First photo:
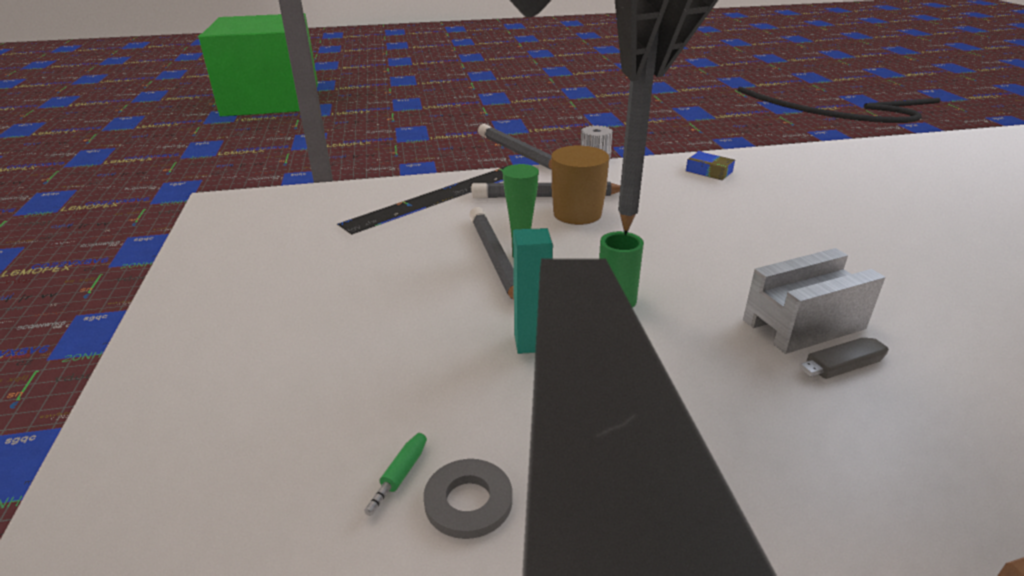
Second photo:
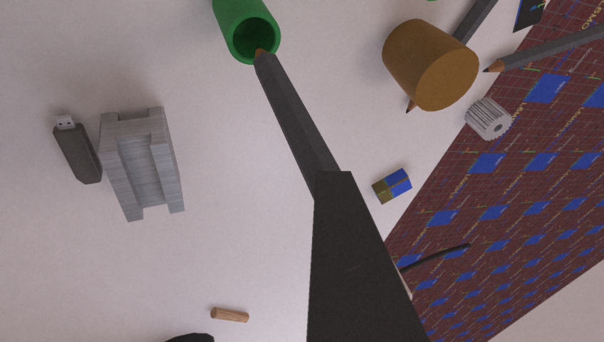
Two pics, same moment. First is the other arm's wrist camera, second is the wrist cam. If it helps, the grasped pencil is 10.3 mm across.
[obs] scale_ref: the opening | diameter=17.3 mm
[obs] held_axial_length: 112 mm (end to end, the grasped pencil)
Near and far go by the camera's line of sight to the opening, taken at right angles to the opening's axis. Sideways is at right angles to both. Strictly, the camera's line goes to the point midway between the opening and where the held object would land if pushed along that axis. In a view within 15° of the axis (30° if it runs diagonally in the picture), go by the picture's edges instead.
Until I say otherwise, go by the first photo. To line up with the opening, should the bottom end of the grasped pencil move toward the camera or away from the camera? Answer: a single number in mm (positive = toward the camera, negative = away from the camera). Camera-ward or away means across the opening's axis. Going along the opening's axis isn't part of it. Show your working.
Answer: The first photo: leading end at (625, 234), opening at (621, 241)
The second photo: leading end at (257, 47), opening at (254, 39)
Let g be the gap along the axis, d the offset away from the first photo's camera, and s the offset to the right in the first photo
s ≈ 1.5 mm
In the first photo it looks 3.5 mm out along the axis: 0.88 g + 0.48 d = 3.5
In the second photo it looks -0.5 mm across the axis (right is positive): 0.51 d - 0.86 s = -0.5
Solving: g = 3.1 mm, d = 1.5 mm
Answer: 1.5
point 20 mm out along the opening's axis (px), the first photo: (625, 205)
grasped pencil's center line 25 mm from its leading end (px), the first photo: (630, 189)
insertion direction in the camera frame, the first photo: [0.01, 0.83, 0.55]
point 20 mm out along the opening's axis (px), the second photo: (267, 63)
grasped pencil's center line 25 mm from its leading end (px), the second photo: (273, 80)
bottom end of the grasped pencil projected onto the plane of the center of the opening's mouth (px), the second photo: (255, 44)
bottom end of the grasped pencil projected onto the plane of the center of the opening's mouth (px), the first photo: (625, 240)
